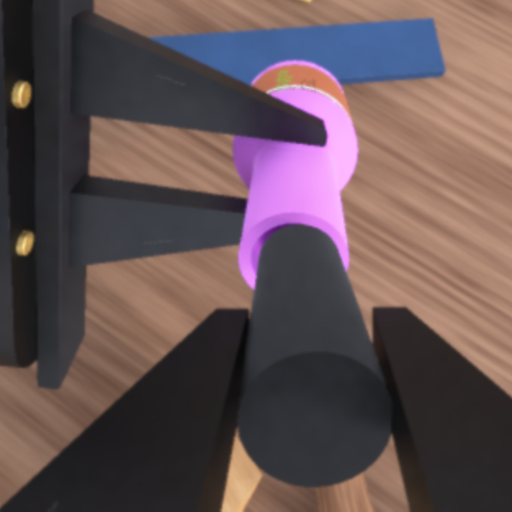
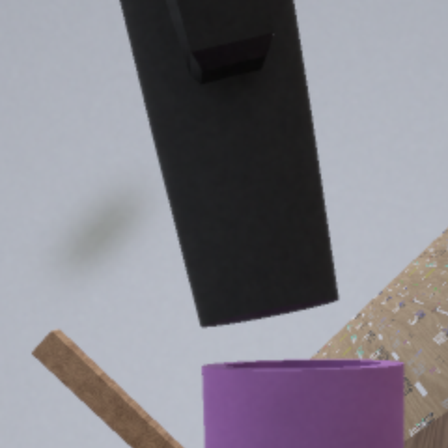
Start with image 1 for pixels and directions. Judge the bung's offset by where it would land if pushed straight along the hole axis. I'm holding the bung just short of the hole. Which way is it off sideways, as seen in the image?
Right.
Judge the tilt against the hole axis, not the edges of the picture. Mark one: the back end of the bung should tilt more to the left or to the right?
left
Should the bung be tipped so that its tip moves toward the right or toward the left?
Its tip should move toward the right.
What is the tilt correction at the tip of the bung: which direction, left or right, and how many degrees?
Right, 2°
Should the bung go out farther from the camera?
Yes
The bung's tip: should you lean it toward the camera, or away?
toward
